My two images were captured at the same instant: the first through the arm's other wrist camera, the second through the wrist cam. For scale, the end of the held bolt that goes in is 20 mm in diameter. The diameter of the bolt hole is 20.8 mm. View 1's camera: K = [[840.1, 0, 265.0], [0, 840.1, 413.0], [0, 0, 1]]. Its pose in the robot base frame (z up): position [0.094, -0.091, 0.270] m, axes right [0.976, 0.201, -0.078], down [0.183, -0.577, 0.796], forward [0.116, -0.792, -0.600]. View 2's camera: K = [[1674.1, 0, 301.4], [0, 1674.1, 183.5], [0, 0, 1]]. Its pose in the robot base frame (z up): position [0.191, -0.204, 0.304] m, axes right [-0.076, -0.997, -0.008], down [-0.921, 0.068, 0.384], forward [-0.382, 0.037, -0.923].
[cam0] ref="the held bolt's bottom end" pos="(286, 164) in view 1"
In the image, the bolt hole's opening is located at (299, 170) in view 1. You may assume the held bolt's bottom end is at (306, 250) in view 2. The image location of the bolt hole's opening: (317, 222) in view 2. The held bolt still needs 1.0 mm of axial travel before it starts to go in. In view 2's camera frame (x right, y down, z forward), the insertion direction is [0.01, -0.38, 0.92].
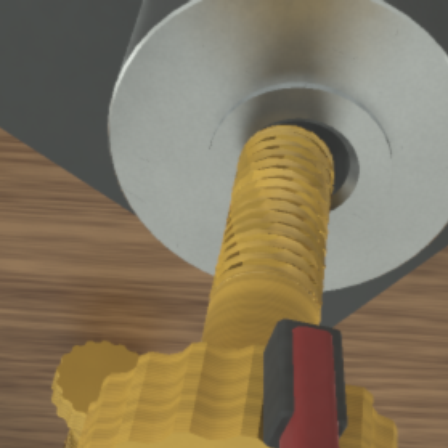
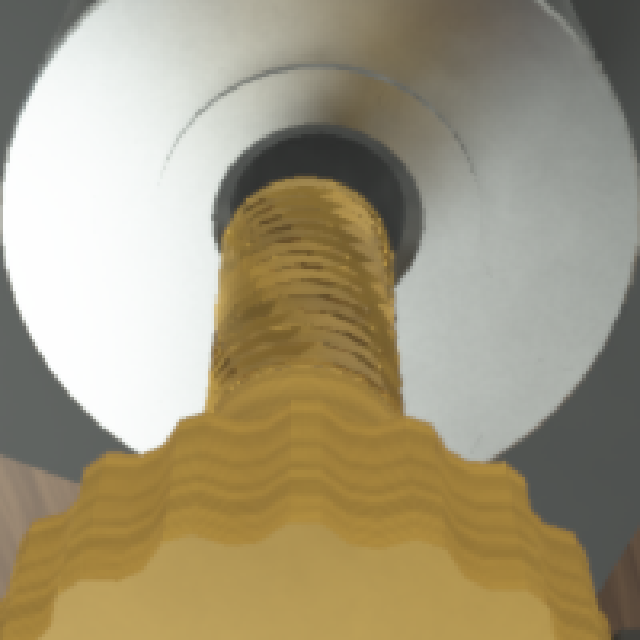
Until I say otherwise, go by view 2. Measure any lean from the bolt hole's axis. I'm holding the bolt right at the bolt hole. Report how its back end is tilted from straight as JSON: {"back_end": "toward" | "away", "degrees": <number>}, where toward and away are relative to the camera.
{"back_end": "away", "degrees": 1.9}
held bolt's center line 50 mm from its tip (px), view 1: (259, 344)
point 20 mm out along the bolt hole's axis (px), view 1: (293, 235)
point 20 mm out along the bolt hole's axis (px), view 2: (318, 299)
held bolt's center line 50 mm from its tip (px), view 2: (302, 500)
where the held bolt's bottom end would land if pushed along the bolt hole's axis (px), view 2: (306, 246)
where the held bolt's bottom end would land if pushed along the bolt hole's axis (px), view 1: (287, 161)
